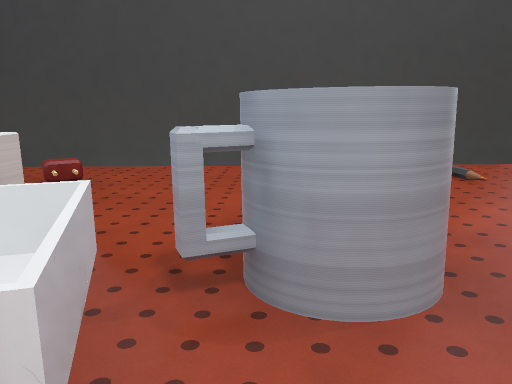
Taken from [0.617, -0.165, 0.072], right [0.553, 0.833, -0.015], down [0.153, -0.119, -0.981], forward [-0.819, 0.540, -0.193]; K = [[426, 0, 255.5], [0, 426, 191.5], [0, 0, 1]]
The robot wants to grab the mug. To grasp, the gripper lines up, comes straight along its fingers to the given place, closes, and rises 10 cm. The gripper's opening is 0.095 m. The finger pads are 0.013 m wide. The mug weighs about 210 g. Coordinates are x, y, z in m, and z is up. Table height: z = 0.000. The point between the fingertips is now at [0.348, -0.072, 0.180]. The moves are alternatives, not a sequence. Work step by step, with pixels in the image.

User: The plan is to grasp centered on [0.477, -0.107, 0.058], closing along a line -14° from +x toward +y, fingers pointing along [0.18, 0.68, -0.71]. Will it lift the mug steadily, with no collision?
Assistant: Open fingertips: [157, 140] and [201, 165]
Their height above the table: 0.058 m
Way in: clear.
The fingers overlap it by 0.004 m from their tips.
Width at the pads: 0.011 m
Once gripped, the pads press on it head-on.
Weight: about 210 g
Center of mass: [328, 204]
The pads can hold that.
Answer: Yes

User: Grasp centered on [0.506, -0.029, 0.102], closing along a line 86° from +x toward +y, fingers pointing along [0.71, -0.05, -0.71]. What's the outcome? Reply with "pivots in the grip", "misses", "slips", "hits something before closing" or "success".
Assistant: Open fingertips: [286, 10] and [472, 32]
Their height above the table: 0.102 m
Way in: clear.
Between the pads: nothing. They close 0.028 m short of it.
Answer: misses
